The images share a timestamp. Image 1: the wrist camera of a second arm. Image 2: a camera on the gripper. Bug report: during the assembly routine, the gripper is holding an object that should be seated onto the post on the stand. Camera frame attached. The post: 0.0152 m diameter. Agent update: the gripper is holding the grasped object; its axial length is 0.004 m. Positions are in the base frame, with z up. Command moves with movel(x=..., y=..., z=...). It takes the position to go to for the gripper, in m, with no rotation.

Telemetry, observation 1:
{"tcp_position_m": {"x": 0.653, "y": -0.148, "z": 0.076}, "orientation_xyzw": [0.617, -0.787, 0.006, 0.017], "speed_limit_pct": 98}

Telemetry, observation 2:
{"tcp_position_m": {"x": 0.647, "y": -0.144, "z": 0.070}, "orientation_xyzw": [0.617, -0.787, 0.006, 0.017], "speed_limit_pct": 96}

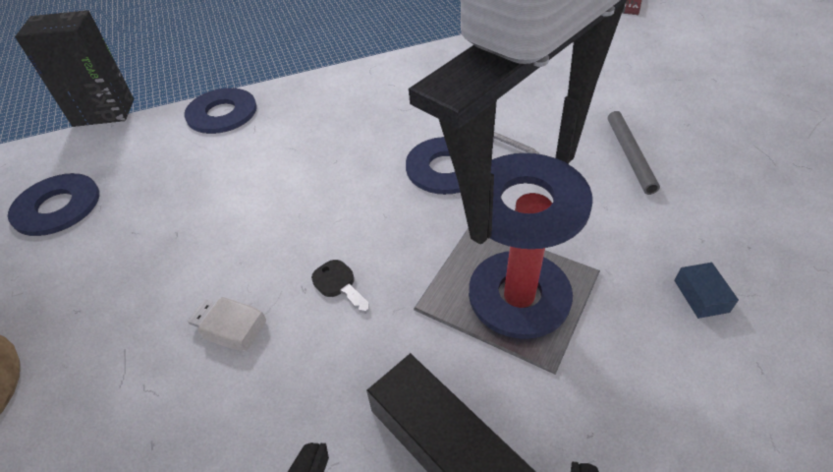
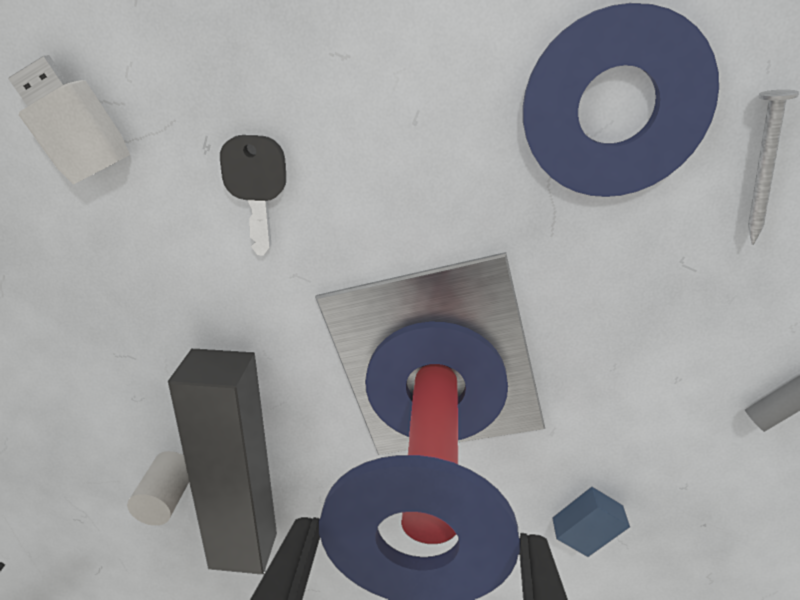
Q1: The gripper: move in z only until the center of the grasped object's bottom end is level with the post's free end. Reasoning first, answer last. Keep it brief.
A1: Now at {"x": 0.647, "y": -0.144, "z": 0.070}
Move by {"x": 0.000, "y": 0.000, "z": -0.003}
x: 0.647 + 0.000 = 0.647
y: -0.144 + 0.000 = -0.144
z: 0.070 - 0.003 = 0.067
=> movel(x=0.647, y=-0.144, z=0.067)

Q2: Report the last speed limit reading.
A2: 96%
